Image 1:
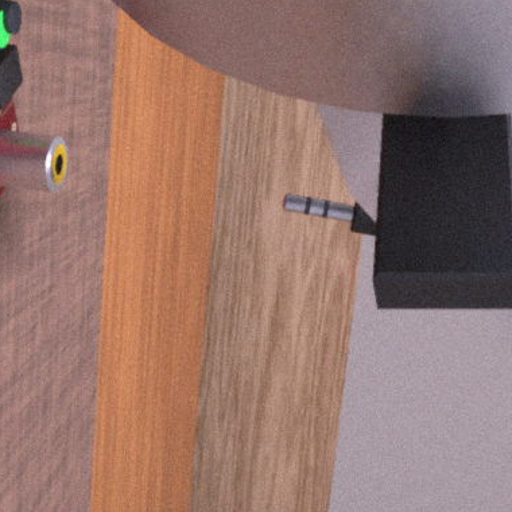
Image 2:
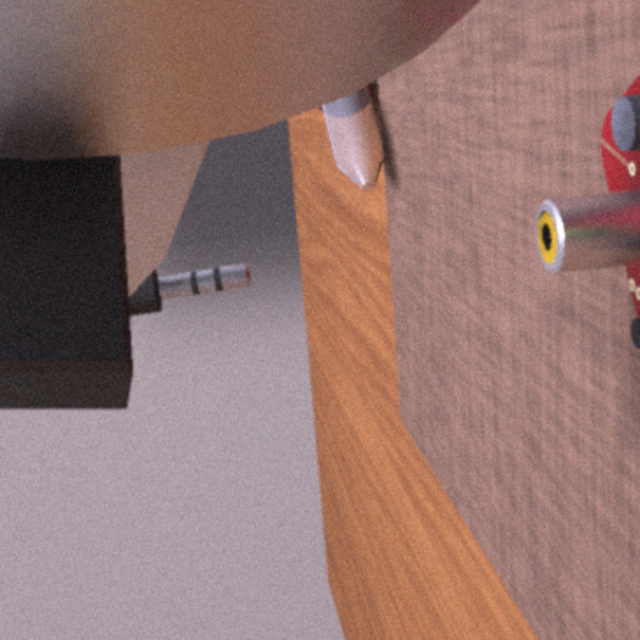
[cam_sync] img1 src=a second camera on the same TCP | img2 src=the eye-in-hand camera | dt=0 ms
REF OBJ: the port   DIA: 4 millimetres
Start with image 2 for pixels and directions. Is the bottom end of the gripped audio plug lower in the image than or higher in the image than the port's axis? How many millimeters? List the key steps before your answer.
Tip at [250, 274], port at [547, 237]
Gap along the axis ≈ 40.5 mm
Pushed straight in, it lands at [541, 242]
Its miss has a component of 4.6 px down in the image
Scale that way ≈ 7.14 px/mm
Offset = 4.6 / 7.14 = 0.6 mm
=> 0.6 mm lower

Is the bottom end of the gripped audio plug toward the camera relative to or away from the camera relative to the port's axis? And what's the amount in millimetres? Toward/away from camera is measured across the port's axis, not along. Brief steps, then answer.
Image 2: tip at [250, 274], port at [547, 237]
Image 1: tip at [283, 201], port at [58, 164]
Let g be the gap along the axis, d the offset away from image 2's camera, and s the offset downward in image 2
s ≈ 0.6 mm
In image 2 it looks 39.2 mm out along the axis: 0.95 g + 0.31 d = 39.2
In image 1 it looks 2.0 mm across the axis (down is positive): 0.93 d - 0.37 s = 2.0
Solving: g = 40.5 mm, d = 2.4 mm
=> 2.4 mm away

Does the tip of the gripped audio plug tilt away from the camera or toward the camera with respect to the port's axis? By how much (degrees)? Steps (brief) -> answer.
If it were straight, the gripped audio plug would be seen about 87° from end-on
It's seen about 93° from end-on
Its tail end leans 93 - 87 = 6° away from the camera, so its tip points toward the camera
=> 6 deg toward

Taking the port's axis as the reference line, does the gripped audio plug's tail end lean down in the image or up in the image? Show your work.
Tip at [250, 274]
10 mm back along its center line: [183, 285]
If it were straight, that would be at [182, 282]
The difference has a component of 3.0 px down in the image
At about 6.64 px/mm, that's 3.0 / 6.64 = 0.5 mm
Its tail end leans asin(0.5 / 10) = 3° that way, so its tip points up in the image
=> down

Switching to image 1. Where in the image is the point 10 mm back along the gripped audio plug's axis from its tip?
[334, 210]

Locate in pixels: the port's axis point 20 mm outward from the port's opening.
[172, 177]

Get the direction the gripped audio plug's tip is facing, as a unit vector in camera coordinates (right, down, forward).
[-0.95, -0.18, -0.25]

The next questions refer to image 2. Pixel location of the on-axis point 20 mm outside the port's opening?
[396, 253]

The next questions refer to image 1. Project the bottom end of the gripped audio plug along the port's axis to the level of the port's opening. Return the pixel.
[60, 175]
